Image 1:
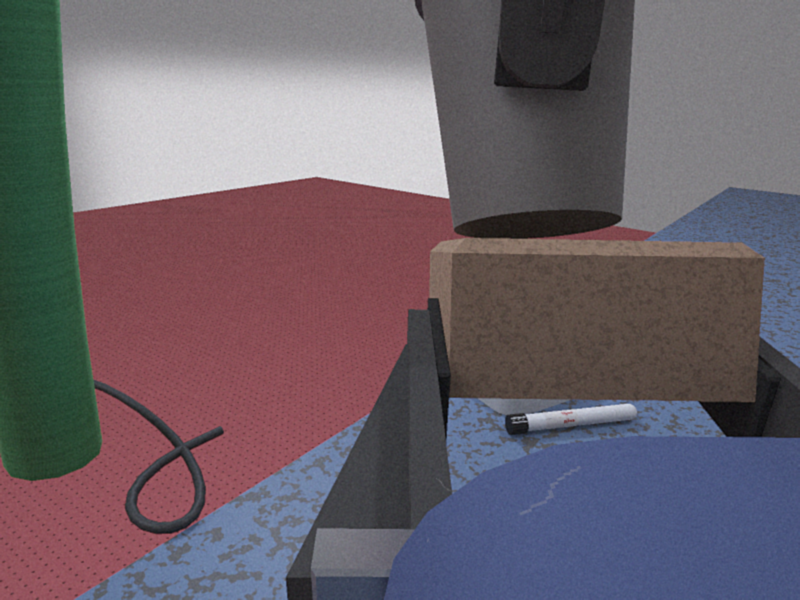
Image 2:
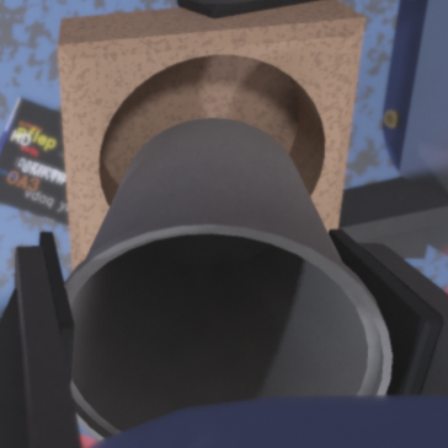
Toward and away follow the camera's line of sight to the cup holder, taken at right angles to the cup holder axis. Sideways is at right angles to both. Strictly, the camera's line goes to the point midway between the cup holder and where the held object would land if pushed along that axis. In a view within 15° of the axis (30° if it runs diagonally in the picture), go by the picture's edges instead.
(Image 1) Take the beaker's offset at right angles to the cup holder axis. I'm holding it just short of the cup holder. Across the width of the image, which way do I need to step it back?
To the right.

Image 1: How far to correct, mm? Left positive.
-5.9 mm

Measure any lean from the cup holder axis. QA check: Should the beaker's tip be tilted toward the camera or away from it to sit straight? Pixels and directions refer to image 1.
The tip should be tilted 7° away from the camera.

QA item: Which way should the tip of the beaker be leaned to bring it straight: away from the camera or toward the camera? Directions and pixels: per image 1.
The tip should be leaned 7° away from the camera.

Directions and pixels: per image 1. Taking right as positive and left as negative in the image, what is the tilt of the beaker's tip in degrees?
5°
